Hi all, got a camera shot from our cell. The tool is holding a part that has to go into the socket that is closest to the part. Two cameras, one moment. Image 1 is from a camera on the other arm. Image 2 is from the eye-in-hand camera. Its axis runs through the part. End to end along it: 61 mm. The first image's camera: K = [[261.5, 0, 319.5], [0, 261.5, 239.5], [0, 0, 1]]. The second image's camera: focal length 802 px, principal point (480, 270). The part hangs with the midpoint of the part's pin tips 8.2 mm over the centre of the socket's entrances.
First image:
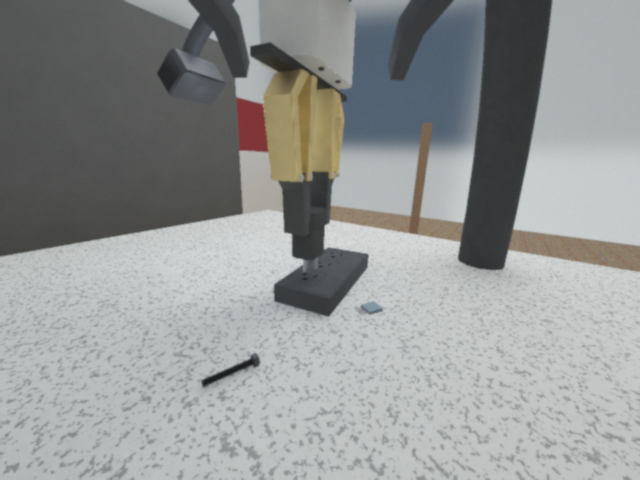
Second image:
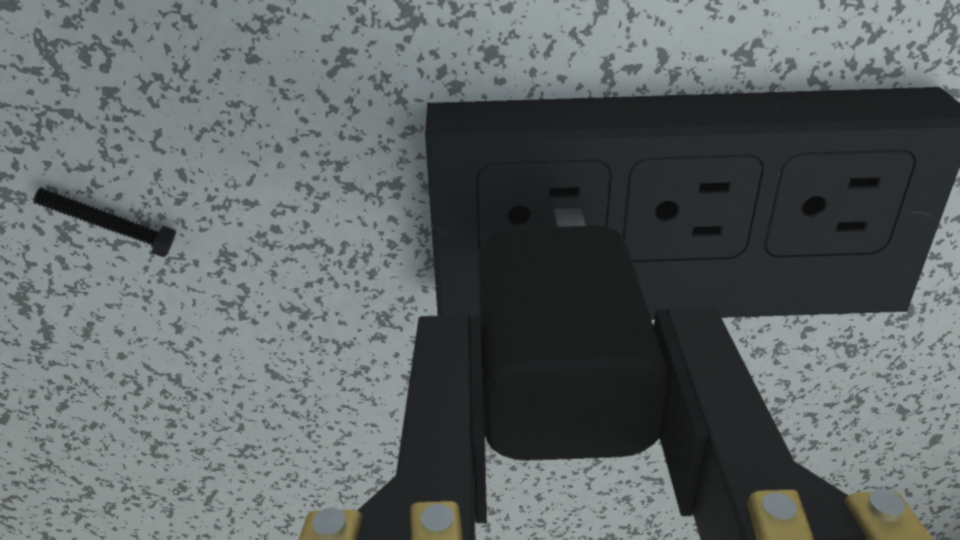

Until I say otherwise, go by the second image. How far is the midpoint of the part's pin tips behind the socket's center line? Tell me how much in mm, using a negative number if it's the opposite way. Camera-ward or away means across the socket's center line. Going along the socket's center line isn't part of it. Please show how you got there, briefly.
The second image: tip at (545, 233), socket at (542, 215)
The first image: tip at (308, 269), socket at (307, 276)
Let g be the gap along the axis, d the offset away from the second image's camera, and s the offset to the right in the second image
s ≈ -0.2 mm
In the second image it looks 4.5 mm out along the axis: 0.53 g + 0.85 d = 4.5
In the first image it looks 7.4 mm out along the axis: 0.91 g - 0.13 d + 0.39 s = 7.4
Solving: g = 8.2 mm, d = 0.2 mm
So: 0.2
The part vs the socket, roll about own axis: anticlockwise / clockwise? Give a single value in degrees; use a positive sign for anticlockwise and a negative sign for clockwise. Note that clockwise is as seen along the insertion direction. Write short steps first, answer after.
Across its tip, its midline runs from (511, 235) to (579, 232)
Matched to the socket, that would run from (511, 235) to (579, 232)
So it's rolled about 0°
So: 0
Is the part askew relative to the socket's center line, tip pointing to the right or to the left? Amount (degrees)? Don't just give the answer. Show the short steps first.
Tip at (545, 233)
50 mm back along its center line: (569, 375)
If it were straight, that would be at (568, 375)
The difference has a component of 1.0 px to the right
At about 5.25 px/mm, that's 1.0 / 5.25 = 0.2 mm
Its rear end leans asin(0.2 / 50) = 0° that way
So: 0 degrees
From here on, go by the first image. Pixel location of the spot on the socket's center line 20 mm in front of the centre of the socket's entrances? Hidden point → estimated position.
(308, 258)
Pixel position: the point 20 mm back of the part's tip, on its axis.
(308, 250)
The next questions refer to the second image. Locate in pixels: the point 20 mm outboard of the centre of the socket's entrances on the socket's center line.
(550, 261)
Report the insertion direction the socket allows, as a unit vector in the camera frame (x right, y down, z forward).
[-0.02, -0.58, 0.81]
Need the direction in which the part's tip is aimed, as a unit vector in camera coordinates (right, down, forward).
[-0.03, -0.58, 0.82]
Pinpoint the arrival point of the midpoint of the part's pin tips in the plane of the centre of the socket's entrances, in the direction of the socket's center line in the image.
(542, 216)
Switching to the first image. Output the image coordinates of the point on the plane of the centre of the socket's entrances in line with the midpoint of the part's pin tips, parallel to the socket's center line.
(307, 276)
